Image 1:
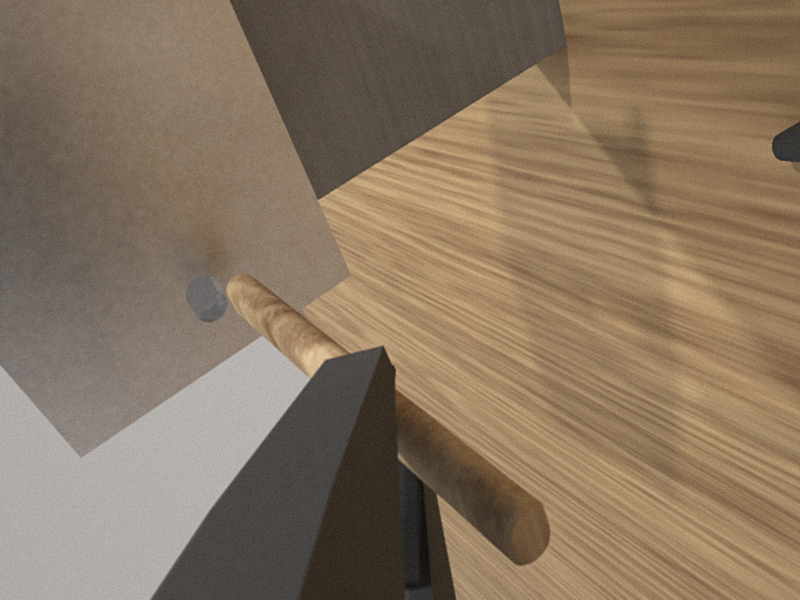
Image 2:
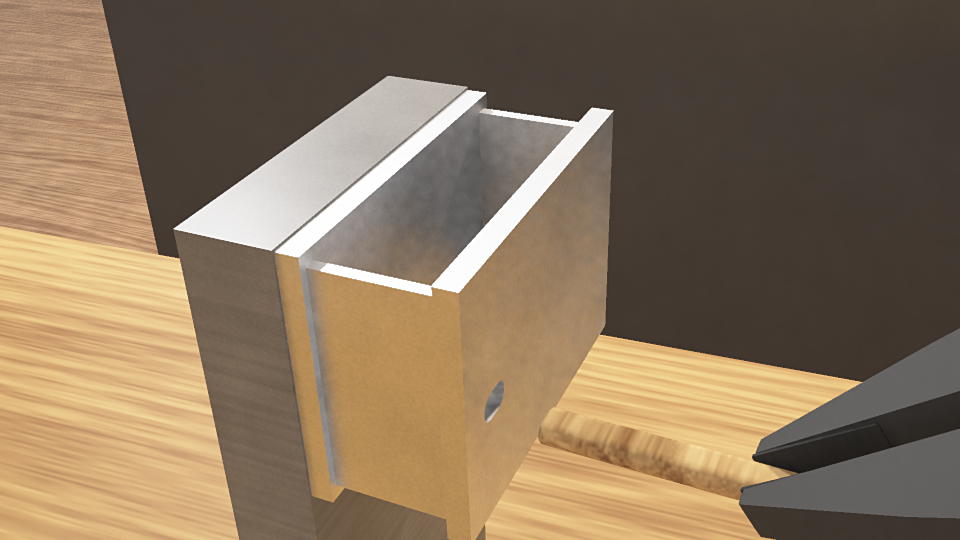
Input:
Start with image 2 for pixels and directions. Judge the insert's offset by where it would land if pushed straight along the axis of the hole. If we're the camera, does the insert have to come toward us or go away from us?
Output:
toward us
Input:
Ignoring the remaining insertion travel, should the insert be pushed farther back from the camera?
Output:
No.
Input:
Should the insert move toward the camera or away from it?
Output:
toward
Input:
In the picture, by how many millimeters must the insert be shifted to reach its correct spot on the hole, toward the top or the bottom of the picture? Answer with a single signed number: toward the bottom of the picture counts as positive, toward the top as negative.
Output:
-2.0 mm
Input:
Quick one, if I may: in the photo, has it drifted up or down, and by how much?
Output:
Down, 2.0 mm
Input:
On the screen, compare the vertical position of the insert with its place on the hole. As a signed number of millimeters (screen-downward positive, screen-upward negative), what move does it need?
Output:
-2.0 mm
